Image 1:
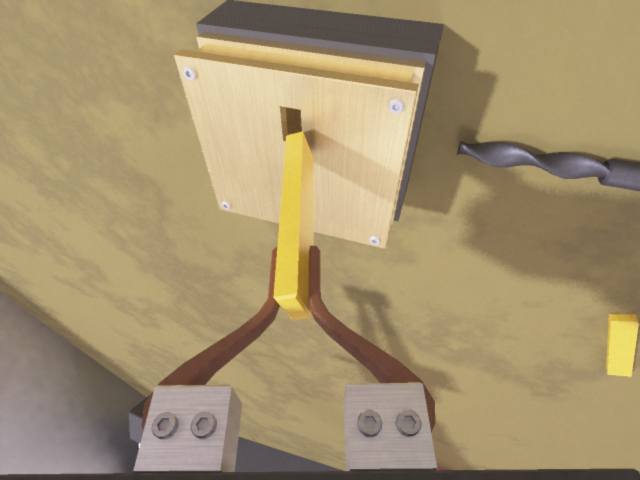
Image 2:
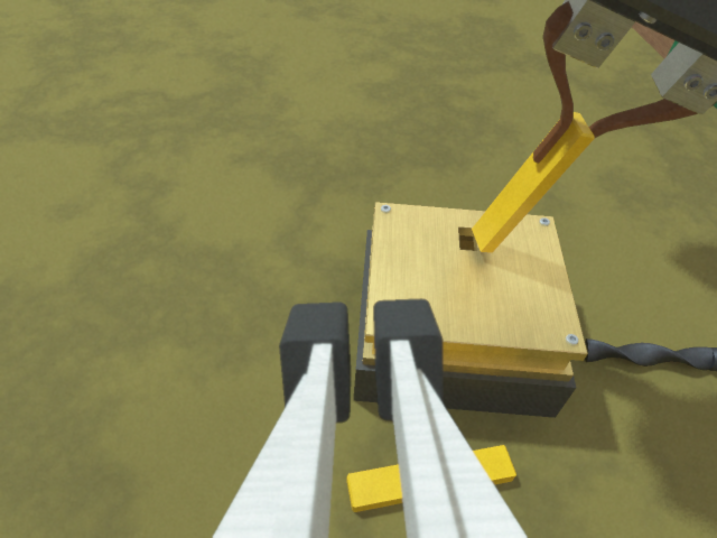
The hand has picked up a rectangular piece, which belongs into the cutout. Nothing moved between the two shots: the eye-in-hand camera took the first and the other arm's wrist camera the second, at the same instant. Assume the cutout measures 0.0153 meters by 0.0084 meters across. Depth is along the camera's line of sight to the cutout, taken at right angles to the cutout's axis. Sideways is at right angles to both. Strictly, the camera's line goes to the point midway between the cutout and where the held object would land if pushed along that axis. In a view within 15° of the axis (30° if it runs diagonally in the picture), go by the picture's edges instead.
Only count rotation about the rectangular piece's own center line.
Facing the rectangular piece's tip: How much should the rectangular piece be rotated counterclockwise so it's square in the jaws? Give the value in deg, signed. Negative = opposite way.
16

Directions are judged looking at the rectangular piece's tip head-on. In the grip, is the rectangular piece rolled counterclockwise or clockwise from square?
clockwise

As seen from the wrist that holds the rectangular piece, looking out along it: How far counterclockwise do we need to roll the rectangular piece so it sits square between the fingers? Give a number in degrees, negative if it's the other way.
-16

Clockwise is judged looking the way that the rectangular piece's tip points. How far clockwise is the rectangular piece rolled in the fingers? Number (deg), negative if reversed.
-16
